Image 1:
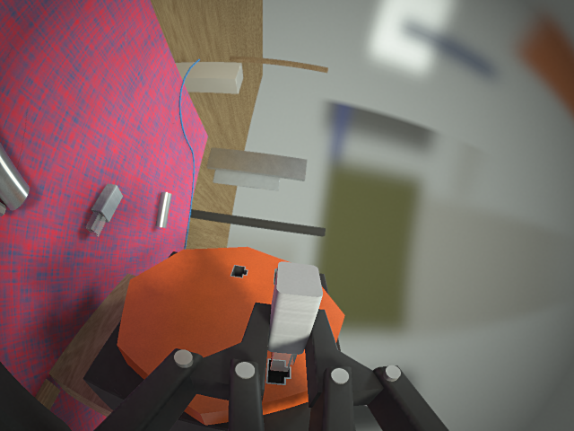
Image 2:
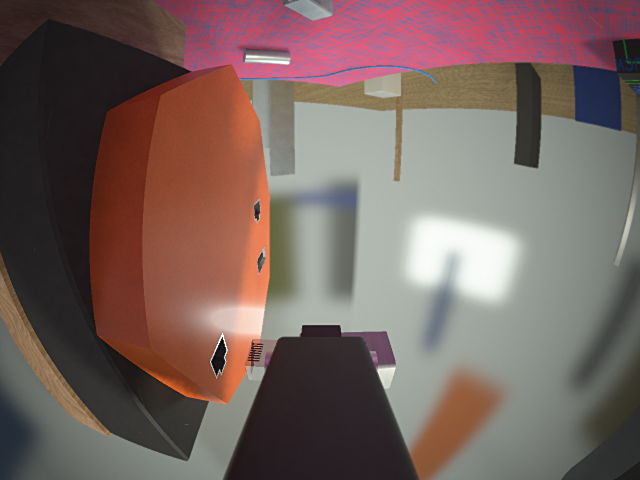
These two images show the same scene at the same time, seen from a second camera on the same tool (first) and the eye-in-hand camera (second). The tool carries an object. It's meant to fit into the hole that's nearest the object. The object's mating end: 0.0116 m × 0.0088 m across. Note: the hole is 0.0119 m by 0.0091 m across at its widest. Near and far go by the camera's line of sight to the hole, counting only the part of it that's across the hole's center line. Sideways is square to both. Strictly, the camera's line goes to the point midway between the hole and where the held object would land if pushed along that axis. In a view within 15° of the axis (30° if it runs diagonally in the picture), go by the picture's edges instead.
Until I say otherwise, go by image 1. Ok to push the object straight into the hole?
Yes. It's lined up and straight, so slide it straight in.
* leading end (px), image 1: [279, 359]
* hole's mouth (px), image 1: [276, 371]
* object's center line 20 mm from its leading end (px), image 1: [287, 327]
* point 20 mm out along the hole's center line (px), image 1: [282, 345]
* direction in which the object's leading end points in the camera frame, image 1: [-0.15, 0.92, 0.36]
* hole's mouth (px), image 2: [219, 355]
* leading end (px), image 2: [250, 358]
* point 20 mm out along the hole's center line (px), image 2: [281, 360]
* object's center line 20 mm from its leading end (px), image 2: [315, 361]
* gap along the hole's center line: 10.2 mm
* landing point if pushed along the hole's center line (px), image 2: [219, 355]
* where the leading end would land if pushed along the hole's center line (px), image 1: [276, 371]
